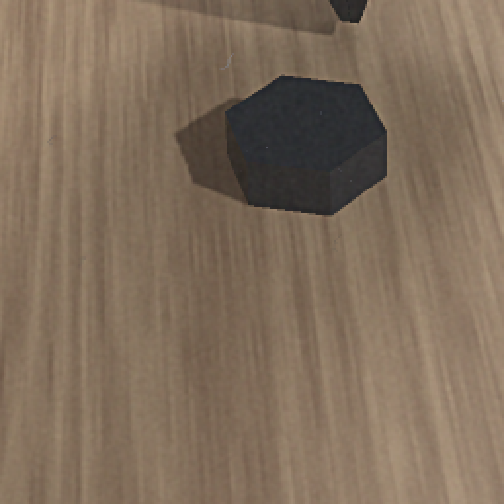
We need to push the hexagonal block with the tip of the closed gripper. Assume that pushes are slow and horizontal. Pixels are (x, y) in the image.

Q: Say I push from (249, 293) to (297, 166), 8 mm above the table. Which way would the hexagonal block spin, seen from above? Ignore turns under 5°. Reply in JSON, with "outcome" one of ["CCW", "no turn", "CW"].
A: {"outcome": "no turn"}
